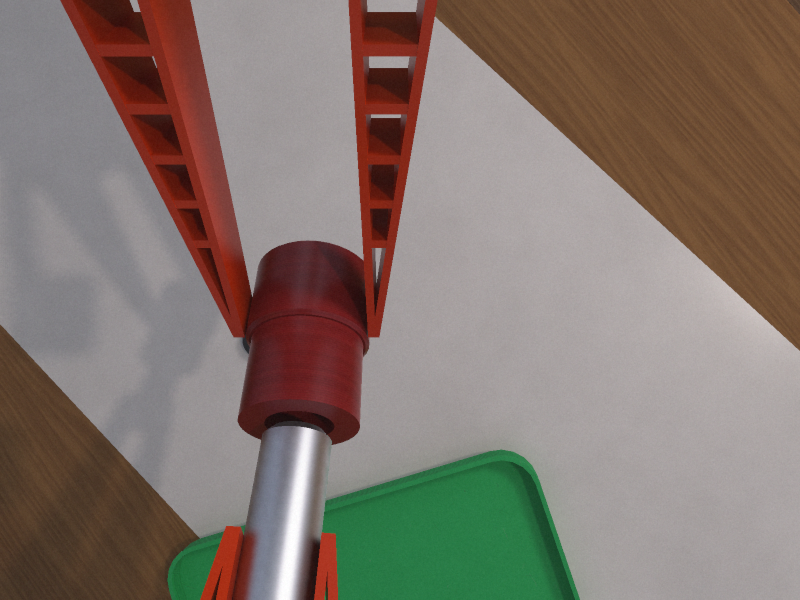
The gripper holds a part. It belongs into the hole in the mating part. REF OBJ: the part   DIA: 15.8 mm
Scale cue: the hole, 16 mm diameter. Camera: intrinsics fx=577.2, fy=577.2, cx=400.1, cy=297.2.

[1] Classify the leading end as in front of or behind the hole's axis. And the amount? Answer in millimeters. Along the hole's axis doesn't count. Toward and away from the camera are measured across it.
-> 0.0 mm
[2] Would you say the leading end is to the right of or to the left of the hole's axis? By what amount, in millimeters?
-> left, 0.1 mm
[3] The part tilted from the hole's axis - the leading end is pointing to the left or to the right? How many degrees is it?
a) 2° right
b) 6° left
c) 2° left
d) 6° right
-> a
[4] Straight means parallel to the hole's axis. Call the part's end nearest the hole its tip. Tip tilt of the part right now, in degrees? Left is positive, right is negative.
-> -2°
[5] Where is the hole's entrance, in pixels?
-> [299, 425]
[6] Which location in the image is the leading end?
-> [298, 431]
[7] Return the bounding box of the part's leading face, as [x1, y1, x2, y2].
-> [272, 421, 324, 440]
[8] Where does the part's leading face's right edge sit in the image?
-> [323, 434]
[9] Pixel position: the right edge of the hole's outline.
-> [334, 427]
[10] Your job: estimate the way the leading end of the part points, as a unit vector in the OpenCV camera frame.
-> [0.04, -0.82, 0.58]
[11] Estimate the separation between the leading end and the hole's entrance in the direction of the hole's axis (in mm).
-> 1.5 mm
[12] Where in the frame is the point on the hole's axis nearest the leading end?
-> [298, 431]
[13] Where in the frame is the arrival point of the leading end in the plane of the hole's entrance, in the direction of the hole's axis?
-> [299, 425]
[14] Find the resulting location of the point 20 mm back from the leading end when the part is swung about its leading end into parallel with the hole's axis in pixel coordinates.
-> [288, 522]
